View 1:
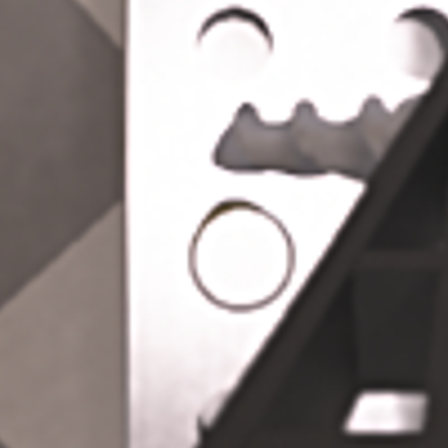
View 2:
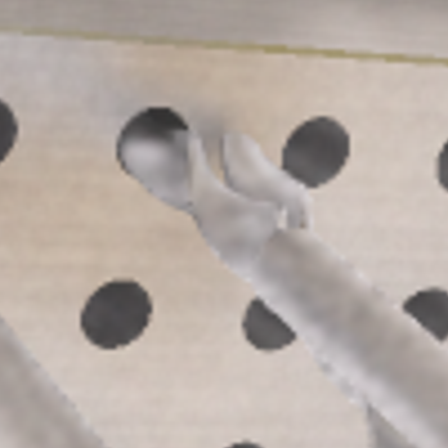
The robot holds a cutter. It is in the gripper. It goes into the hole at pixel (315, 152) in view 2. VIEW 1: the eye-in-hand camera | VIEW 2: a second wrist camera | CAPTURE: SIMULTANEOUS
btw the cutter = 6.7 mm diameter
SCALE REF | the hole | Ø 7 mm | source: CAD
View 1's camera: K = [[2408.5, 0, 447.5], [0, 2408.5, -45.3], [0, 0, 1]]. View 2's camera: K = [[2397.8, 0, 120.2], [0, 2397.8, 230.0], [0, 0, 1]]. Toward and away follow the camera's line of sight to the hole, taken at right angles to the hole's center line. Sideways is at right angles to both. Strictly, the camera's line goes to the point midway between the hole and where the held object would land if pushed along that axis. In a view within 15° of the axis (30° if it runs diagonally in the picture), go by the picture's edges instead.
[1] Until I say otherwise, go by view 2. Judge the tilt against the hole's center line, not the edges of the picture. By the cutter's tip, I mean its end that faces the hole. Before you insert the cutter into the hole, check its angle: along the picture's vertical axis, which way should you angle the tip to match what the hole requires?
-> Down

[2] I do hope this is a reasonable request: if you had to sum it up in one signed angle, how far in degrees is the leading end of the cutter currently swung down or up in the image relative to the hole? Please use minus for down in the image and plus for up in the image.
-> +13°

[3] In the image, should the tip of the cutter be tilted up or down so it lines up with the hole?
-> down

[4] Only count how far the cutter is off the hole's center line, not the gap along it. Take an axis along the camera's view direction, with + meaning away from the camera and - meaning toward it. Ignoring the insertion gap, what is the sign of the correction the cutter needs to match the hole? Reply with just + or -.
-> +
